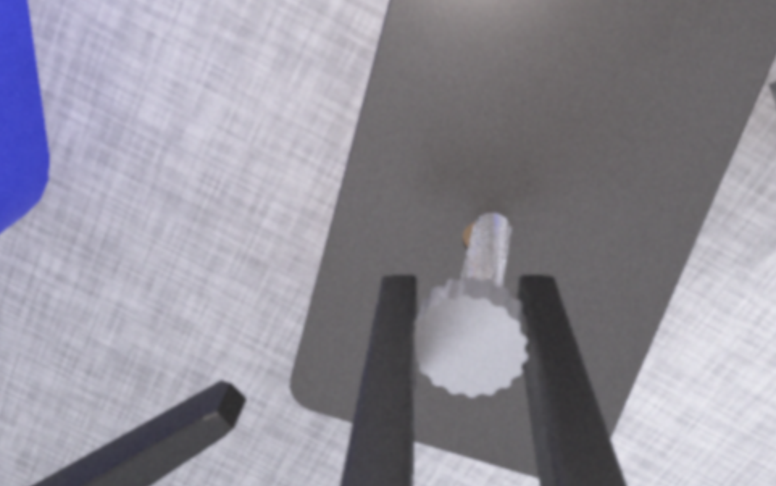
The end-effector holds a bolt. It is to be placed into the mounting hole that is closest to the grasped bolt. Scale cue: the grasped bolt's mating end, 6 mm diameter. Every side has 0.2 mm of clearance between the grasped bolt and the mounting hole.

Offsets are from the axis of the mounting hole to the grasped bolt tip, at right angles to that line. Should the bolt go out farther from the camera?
Yes
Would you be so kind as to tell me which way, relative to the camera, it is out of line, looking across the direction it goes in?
Toward the camera
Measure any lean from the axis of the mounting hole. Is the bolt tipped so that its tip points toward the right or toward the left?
Its tip points toward the right.
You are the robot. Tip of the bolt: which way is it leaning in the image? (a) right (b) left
a
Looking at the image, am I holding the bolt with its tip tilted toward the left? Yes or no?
No
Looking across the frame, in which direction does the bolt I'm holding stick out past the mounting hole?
To the right.
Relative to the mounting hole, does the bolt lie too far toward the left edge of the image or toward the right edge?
It lies too far toward the right edge.
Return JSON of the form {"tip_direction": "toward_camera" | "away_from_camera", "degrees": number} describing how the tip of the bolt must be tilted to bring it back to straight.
{"tip_direction": "away_from_camera", "degrees": 3.1}
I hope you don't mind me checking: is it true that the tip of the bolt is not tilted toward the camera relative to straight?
No
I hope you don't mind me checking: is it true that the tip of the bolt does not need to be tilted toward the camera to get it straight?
Yes
